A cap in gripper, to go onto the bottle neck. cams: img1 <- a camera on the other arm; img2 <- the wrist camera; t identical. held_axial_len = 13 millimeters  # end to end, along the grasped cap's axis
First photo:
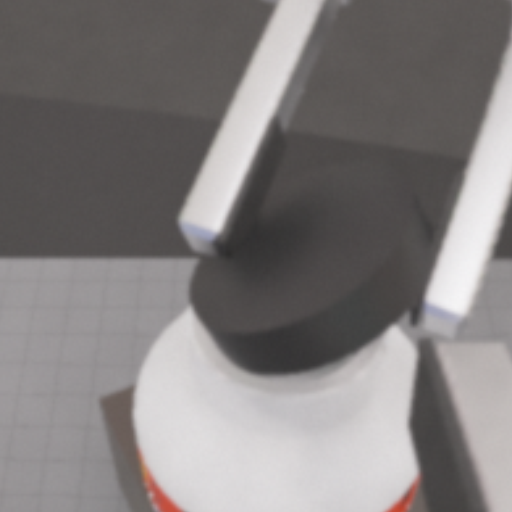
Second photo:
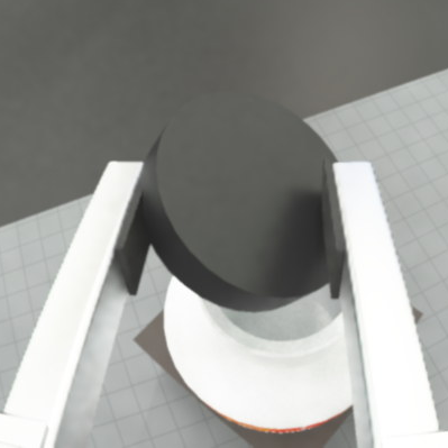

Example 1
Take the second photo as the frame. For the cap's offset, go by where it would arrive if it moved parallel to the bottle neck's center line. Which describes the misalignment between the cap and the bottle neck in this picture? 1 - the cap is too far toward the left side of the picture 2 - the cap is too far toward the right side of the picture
1
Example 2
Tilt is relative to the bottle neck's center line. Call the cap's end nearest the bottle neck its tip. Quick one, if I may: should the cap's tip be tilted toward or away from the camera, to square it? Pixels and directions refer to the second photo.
Toward
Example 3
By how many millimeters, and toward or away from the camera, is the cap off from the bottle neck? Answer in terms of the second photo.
8.2 mm away from the camera.
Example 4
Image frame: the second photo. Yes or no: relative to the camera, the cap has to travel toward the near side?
Yes
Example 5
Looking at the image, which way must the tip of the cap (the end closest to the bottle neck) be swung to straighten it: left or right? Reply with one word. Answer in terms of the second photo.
right
